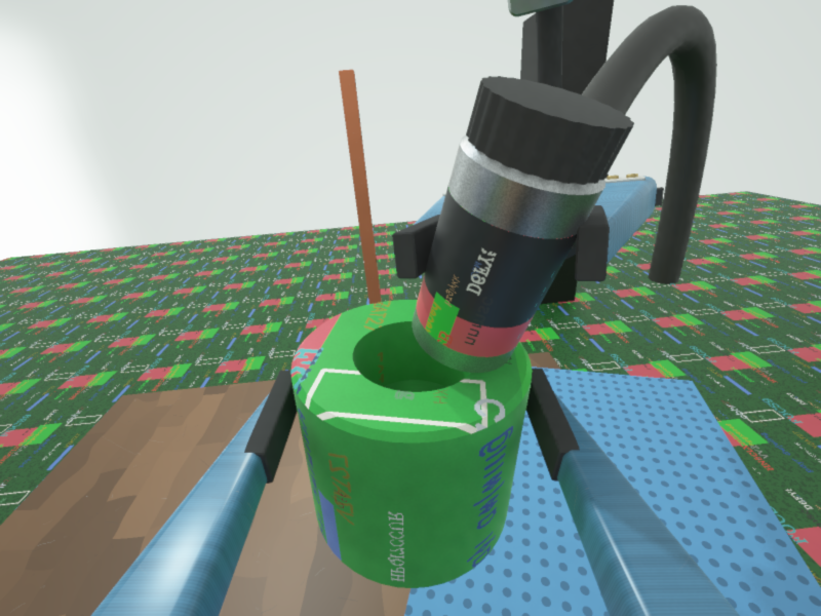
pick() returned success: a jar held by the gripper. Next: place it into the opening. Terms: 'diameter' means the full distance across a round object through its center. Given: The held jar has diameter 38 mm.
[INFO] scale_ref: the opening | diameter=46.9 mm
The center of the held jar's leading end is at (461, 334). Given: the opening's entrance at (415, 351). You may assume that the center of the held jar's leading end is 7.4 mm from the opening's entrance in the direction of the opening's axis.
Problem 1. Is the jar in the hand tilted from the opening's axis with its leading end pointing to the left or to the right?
Left
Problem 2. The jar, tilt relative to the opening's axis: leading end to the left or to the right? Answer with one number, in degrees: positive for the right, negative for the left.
-12
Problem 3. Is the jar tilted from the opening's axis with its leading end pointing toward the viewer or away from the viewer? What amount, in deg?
Away, 14 degrees
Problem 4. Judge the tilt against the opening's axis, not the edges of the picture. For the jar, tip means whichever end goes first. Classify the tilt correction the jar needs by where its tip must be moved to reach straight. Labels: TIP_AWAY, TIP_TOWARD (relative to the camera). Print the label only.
TIP_TOWARD
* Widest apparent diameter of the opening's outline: 124 px
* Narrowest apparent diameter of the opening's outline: 71 px
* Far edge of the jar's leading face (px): (462, 305)
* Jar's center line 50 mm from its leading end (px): (510, 213)
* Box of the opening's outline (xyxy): [353, 321, 477, 392]
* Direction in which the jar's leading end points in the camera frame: [-0.19, 0.73, 0.66]
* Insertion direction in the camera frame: [0.00, 0.89, 0.46]
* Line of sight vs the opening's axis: 56 degrees
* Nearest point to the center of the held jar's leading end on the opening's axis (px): (415, 334)
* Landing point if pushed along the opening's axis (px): (460, 351)
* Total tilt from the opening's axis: 18 degrees
